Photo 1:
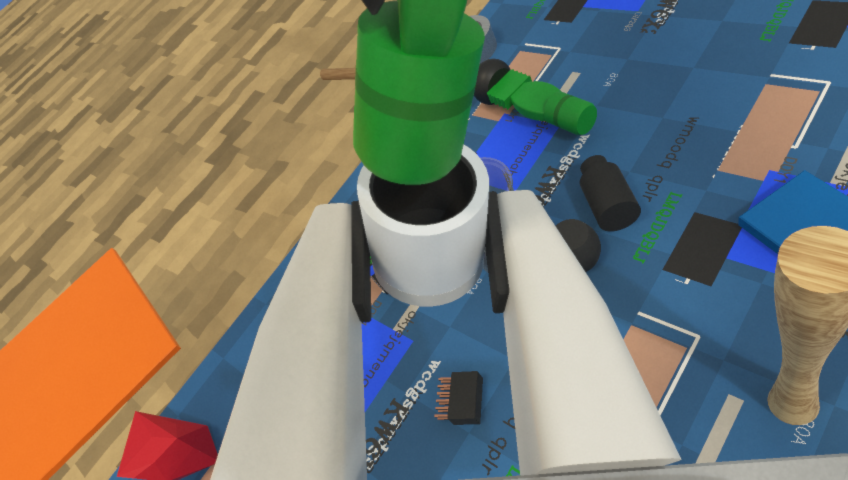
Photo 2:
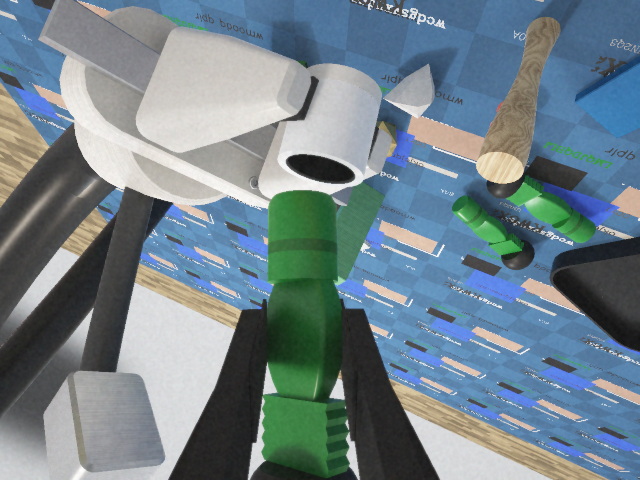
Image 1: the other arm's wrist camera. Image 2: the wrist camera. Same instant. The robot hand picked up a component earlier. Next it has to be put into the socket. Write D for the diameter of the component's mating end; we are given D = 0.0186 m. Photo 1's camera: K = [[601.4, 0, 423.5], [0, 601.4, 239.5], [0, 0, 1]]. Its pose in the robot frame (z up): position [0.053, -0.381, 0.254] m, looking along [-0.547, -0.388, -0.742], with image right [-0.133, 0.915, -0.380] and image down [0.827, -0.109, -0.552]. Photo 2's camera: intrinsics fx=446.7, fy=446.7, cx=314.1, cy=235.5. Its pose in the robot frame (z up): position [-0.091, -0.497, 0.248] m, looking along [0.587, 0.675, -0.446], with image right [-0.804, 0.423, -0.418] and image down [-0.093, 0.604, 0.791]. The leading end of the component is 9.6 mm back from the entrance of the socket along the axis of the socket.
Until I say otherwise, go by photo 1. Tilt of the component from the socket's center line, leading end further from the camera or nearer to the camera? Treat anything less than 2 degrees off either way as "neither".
nearer
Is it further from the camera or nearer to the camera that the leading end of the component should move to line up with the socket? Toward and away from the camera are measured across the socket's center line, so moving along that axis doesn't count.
further
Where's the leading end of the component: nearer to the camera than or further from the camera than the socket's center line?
nearer
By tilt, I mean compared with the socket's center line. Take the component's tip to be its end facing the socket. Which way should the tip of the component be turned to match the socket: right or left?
Right
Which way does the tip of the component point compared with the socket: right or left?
Left
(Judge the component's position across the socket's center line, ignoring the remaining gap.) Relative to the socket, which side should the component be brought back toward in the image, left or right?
Right
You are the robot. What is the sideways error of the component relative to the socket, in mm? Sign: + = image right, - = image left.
-2 mm
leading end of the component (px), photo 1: (406, 154)
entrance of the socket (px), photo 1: (422, 182)
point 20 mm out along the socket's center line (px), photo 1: (417, 100)
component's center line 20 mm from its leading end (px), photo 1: (419, 45)
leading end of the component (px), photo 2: (302, 199)
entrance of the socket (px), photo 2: (320, 170)
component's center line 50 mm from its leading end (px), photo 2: (303, 390)
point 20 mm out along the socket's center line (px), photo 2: (303, 238)
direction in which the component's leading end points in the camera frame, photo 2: [-0.01, -0.98, 0.21]
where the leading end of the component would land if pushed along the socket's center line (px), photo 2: (310, 167)
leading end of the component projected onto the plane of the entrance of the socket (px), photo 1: (410, 189)
